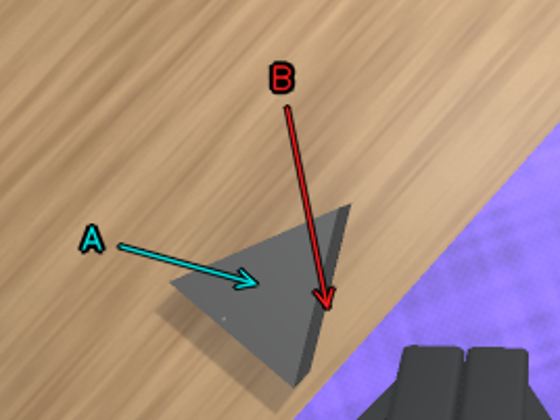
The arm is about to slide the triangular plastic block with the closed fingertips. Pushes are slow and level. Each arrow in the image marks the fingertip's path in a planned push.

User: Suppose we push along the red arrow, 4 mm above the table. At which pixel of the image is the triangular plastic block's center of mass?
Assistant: (276, 287)

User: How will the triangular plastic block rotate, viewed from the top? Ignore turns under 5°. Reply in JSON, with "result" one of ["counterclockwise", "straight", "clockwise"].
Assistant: {"result": "clockwise"}
